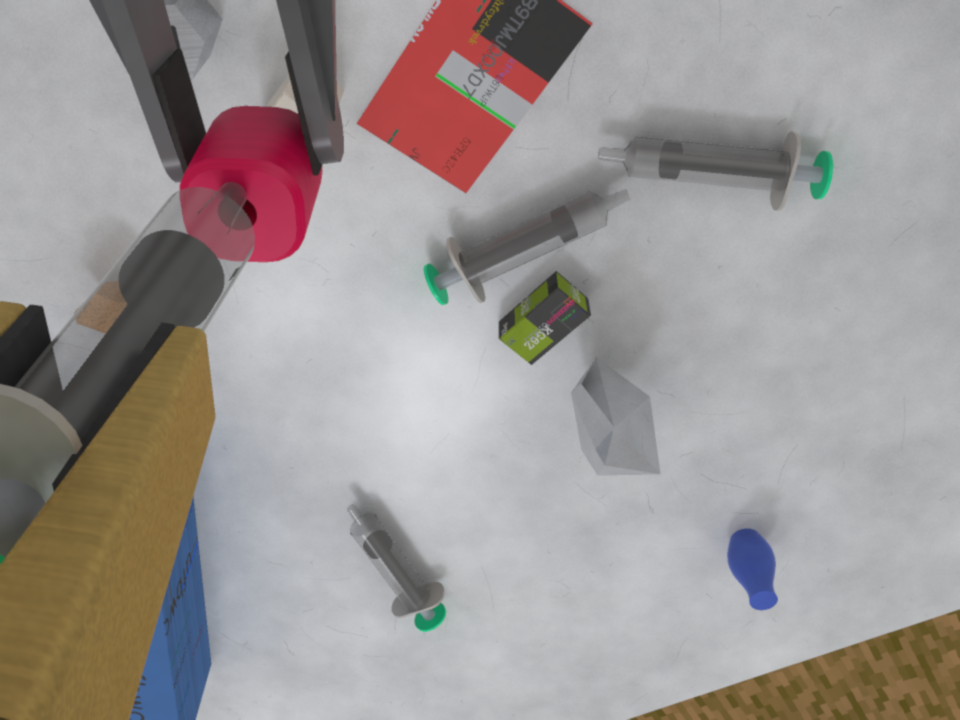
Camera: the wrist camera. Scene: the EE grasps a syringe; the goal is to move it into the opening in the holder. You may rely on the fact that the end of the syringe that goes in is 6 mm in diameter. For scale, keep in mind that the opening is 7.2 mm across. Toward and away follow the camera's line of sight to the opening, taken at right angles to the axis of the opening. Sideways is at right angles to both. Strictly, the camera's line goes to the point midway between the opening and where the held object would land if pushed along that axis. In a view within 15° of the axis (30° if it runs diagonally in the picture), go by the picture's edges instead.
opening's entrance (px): [237, 213]
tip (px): [233, 194]
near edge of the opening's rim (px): [244, 197]
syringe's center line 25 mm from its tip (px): [182, 266]
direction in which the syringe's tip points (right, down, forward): [0.14, -0.60, 0.79]
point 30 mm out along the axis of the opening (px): [198, 306]
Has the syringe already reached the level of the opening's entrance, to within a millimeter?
yes
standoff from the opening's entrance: 0.04 cm
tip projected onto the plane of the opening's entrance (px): [234, 192]
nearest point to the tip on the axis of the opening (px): [236, 214]
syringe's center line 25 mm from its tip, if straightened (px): [200, 268]
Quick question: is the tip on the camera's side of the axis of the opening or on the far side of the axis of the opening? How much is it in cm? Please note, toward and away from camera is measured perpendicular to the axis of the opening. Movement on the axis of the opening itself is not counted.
0.37 cm to the camera's side
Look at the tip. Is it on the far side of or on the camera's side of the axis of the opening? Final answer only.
camera's side
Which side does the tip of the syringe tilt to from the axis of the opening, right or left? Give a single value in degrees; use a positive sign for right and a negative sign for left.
6
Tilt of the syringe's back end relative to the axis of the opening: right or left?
left
